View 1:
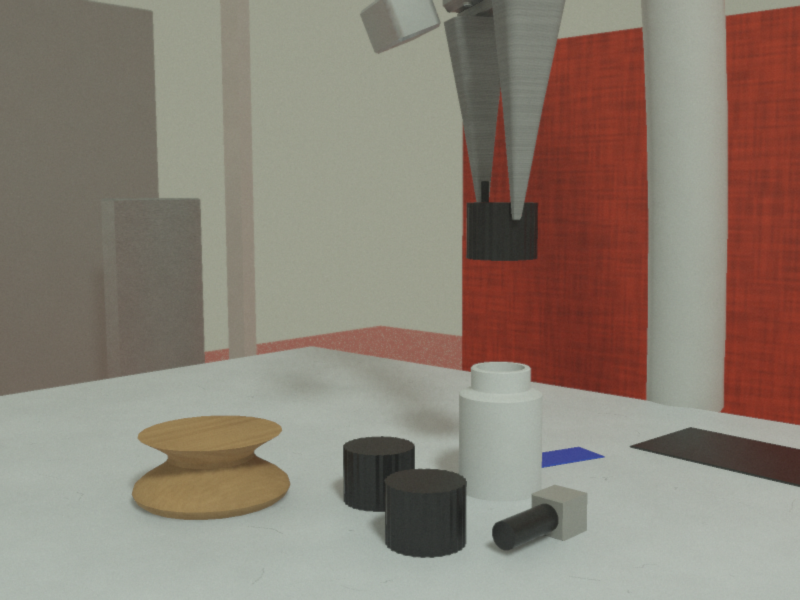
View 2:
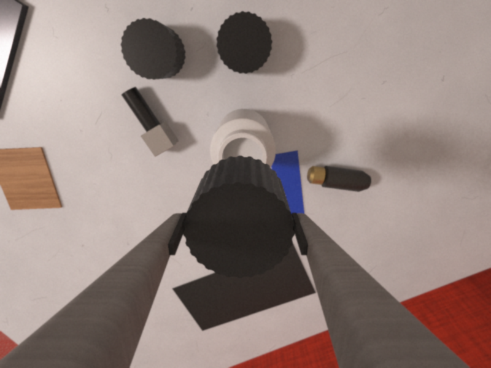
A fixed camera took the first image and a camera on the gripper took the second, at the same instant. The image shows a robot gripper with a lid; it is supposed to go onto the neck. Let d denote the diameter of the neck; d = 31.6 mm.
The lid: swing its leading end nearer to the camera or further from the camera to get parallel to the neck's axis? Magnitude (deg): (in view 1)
0°
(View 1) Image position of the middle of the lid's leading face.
(501, 258)
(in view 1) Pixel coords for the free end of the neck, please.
(500, 367)
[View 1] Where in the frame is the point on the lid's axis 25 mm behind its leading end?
(502, 210)
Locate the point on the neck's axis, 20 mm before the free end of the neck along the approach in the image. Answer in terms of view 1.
(501, 329)
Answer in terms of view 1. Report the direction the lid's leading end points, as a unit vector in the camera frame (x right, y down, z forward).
[0.00, 0.99, 0.12]
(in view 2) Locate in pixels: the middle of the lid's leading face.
(240, 196)
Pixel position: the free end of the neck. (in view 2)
(242, 157)
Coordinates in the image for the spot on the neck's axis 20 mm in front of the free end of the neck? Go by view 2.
(242, 168)
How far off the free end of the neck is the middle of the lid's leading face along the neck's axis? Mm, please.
58 mm
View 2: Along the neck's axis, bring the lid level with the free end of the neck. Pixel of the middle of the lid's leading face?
(242, 157)
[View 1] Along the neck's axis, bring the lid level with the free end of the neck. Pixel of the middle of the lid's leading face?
(500, 367)
